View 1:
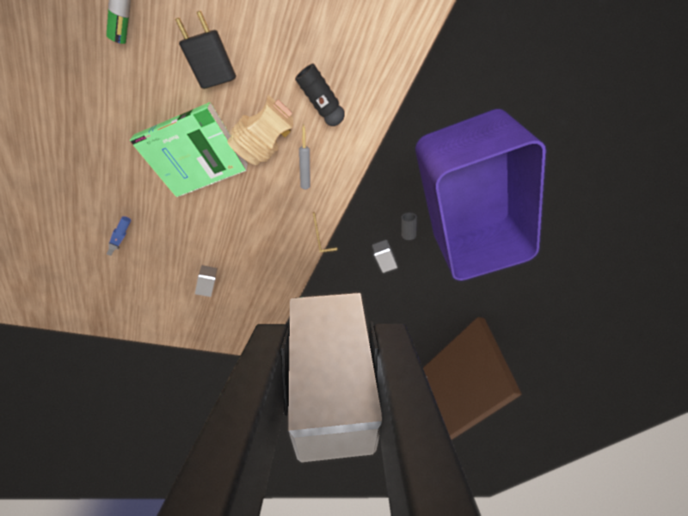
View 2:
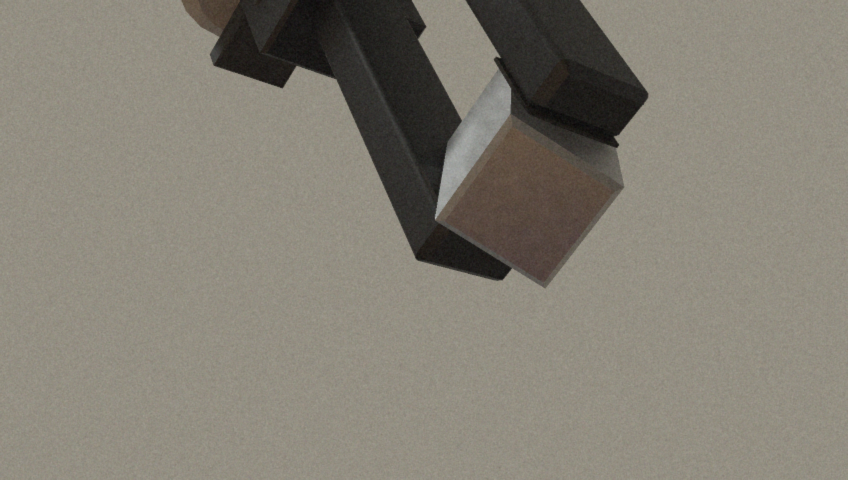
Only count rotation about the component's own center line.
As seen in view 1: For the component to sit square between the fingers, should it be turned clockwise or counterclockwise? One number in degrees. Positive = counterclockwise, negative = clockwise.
0
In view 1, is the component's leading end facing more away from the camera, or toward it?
Away
